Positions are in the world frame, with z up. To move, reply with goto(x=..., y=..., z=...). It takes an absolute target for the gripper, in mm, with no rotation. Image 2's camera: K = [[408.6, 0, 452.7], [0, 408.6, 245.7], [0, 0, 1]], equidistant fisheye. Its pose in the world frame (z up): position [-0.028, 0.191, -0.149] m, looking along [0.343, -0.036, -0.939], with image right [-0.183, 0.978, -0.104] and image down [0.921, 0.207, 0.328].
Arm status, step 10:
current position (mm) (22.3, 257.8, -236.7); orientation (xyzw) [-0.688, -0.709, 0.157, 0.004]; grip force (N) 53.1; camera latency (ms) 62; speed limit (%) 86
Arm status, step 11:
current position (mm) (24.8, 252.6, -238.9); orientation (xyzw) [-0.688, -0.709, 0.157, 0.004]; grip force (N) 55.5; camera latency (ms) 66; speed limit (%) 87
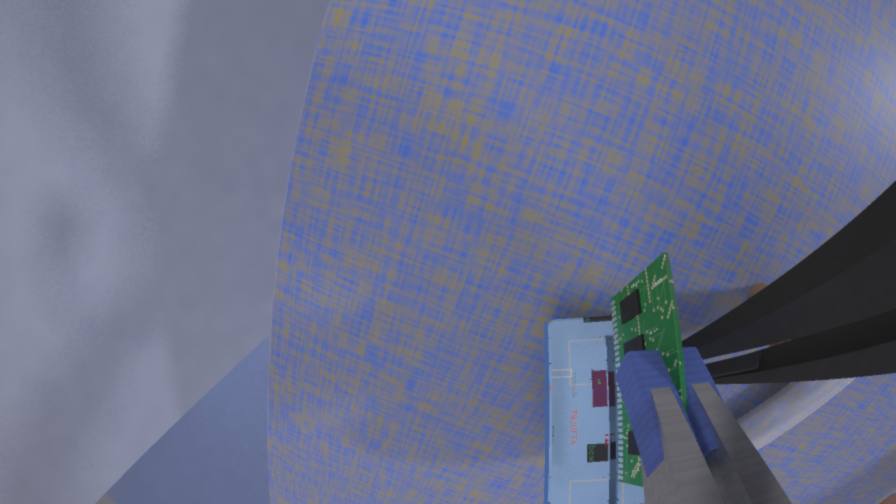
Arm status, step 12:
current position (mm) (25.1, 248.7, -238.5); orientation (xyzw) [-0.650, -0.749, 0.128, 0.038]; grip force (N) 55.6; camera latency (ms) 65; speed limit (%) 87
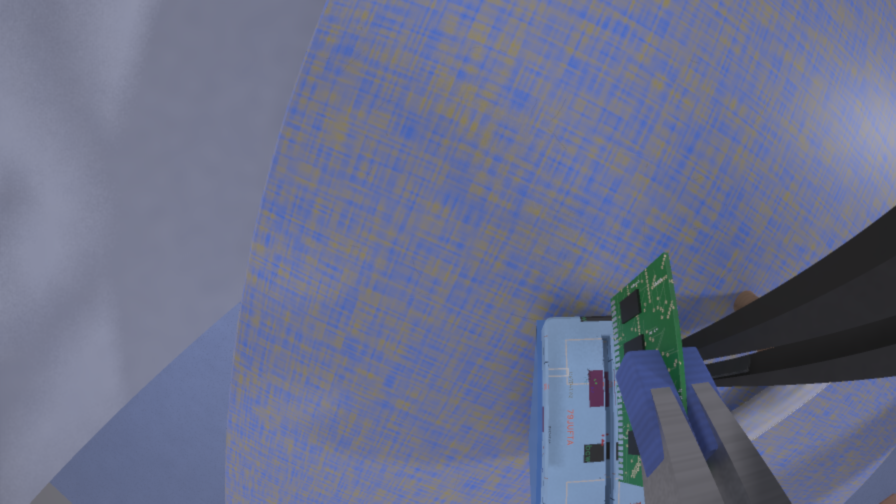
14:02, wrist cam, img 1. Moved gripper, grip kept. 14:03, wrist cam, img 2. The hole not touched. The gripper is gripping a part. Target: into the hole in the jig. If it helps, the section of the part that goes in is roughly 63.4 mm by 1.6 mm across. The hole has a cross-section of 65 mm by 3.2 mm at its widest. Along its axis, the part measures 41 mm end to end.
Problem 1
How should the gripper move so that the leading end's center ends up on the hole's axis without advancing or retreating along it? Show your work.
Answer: Now at (25.1, 248.7, -238.5)
Move by (8.4, 1.2, 8.1)
x: 25.1 + 8.4 = 33.5
y: 248.7 + 1.2 = 249.9
z: -238.5 + 8.1 = -230.4
Answer: goto(x=33.5, y=249.9, z=-230.4)
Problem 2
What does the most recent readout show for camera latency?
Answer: 65 ms
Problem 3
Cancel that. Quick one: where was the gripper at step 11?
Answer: (24.8, 252.6, -238.9)
